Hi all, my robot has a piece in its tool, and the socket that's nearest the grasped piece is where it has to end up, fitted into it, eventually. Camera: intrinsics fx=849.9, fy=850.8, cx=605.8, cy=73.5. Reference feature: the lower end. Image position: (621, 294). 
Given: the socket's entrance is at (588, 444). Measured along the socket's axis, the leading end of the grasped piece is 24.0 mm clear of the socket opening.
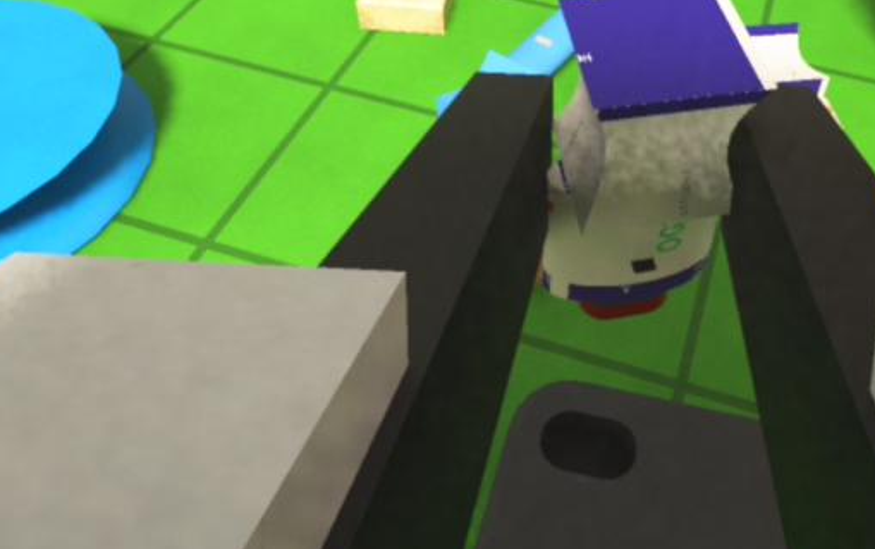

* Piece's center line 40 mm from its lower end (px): (655, 83)
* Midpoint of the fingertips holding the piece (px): (638, 149)
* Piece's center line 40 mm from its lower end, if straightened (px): (652, 82)
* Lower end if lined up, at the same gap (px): (598, 361)
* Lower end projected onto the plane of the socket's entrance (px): (609, 381)
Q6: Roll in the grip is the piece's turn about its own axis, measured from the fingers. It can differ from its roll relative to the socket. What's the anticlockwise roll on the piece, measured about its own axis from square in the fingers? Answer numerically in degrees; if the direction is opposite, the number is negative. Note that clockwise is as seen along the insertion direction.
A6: 17
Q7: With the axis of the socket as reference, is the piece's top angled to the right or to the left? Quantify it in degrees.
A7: 0°
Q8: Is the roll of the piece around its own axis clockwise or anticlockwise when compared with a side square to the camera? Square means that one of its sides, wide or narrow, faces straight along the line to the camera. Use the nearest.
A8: Anticlockwise
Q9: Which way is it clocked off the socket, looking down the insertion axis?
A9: Counterclockwise
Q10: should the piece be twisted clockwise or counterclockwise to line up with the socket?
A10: clockwise
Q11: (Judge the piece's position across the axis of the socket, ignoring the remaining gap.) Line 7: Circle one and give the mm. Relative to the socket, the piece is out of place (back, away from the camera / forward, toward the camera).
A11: Back, away from the camera, 10.3 mm
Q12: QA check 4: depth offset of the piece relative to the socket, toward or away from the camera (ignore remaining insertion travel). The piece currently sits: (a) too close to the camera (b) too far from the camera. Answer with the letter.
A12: b
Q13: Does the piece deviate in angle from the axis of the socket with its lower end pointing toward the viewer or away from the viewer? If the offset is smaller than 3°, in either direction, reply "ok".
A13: ok
